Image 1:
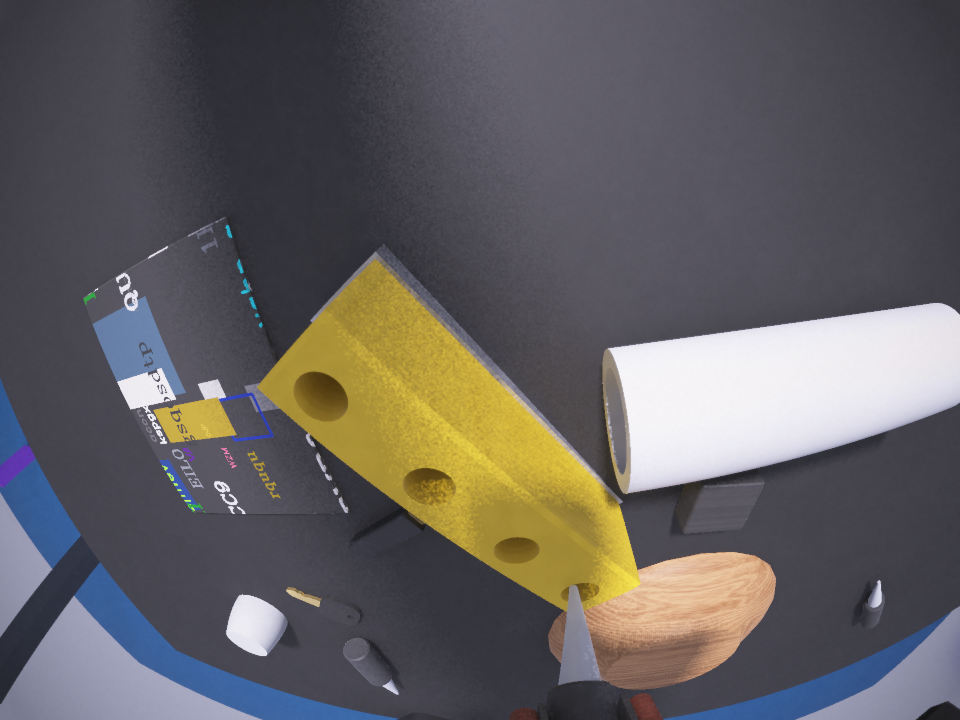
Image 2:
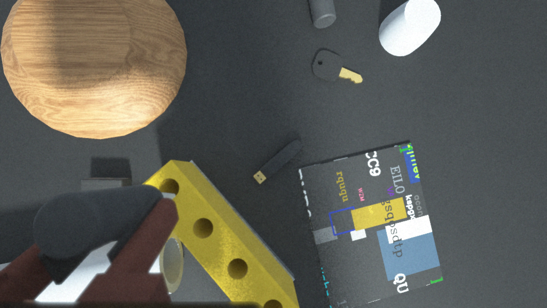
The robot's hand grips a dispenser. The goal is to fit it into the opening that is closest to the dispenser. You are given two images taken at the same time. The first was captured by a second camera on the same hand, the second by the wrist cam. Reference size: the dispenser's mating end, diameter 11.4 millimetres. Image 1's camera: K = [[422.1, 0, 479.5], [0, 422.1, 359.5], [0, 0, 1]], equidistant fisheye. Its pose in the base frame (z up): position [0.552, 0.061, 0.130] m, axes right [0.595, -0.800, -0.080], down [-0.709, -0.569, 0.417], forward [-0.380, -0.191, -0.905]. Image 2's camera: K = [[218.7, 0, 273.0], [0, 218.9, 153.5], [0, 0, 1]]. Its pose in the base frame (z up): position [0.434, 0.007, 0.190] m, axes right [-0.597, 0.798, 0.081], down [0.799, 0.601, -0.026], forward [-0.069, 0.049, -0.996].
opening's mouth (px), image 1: (580, 593)
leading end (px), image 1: (573, 587)
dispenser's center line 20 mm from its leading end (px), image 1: (577, 647)
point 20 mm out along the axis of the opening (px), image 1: (588, 651)
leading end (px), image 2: (173, 195)
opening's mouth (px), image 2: (169, 188)
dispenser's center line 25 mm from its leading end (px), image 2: (153, 201)
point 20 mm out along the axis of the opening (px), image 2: (151, 191)
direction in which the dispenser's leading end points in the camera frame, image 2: [-0.07, 0.08, 0.99]
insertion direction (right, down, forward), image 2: [-0.03, 0.08, 1.00]
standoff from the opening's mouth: 0 mm
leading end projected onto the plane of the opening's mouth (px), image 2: (173, 195)
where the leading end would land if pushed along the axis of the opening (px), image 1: (573, 586)
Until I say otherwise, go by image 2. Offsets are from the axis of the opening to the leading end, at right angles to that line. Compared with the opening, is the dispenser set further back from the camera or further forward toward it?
Further forward
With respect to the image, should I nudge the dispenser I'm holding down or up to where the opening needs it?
up
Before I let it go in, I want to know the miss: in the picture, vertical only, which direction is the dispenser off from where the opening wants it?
Down
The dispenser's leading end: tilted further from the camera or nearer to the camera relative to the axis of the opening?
further
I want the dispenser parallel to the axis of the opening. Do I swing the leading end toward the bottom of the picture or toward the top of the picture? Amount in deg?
down, 1°
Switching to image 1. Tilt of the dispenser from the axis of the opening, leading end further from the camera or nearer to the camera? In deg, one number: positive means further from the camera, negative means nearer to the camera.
1
